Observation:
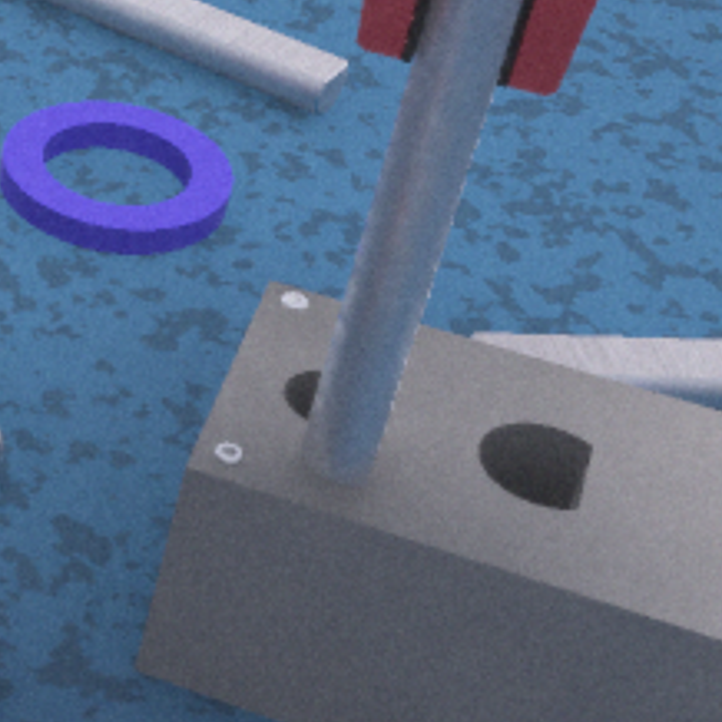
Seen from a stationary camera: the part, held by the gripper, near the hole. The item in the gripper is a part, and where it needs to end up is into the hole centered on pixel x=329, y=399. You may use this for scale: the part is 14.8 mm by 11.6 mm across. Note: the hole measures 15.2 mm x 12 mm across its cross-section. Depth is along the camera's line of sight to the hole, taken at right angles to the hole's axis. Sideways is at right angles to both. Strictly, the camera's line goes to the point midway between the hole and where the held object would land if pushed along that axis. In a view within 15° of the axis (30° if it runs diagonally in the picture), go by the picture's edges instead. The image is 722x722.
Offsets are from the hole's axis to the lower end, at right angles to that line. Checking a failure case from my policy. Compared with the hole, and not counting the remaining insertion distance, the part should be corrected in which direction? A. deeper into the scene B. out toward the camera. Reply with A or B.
A

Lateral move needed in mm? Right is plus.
-5 mm

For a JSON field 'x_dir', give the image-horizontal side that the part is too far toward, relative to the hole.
right

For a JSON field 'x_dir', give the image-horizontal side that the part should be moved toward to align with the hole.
left
